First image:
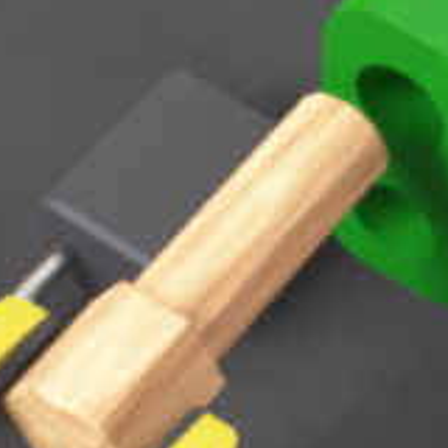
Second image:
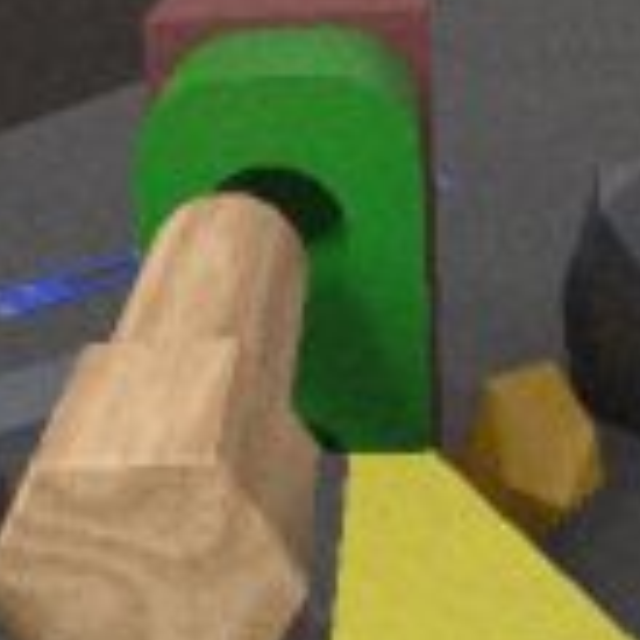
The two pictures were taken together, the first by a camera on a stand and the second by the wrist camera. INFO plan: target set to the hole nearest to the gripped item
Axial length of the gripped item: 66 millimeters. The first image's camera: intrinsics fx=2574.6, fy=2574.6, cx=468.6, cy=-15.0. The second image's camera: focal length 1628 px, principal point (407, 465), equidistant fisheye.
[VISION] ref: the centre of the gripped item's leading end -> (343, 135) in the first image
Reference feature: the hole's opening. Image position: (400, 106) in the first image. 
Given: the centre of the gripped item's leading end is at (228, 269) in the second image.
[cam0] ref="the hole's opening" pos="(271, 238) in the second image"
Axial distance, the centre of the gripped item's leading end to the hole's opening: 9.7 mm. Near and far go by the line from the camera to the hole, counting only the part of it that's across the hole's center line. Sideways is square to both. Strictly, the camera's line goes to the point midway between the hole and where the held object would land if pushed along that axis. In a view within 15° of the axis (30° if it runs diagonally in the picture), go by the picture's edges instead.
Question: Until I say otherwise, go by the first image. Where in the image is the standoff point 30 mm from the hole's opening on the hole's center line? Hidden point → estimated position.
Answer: (285, 237)

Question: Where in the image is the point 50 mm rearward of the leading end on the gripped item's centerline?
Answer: (138, 364)

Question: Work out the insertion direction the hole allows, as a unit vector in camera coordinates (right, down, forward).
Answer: [0.55, -0.61, 0.57]

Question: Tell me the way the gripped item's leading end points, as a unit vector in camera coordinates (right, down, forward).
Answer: [0.55, -0.61, 0.57]

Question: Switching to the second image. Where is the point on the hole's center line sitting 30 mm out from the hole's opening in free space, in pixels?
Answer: (250, 341)

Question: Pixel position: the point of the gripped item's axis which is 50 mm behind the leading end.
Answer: (168, 490)

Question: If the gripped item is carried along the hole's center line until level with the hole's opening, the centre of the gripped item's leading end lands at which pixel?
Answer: (236, 240)

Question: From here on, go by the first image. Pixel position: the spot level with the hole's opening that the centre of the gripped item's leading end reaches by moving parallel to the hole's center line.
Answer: (379, 95)

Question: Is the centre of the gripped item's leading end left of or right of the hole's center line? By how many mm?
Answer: Left, 4 mm

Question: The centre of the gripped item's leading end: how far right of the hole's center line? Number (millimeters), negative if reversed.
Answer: -4

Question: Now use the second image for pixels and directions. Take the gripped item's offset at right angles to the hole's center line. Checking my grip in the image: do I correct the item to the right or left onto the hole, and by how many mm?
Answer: Right, 4 mm

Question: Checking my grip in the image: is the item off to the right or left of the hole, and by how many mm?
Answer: Left, 4 mm
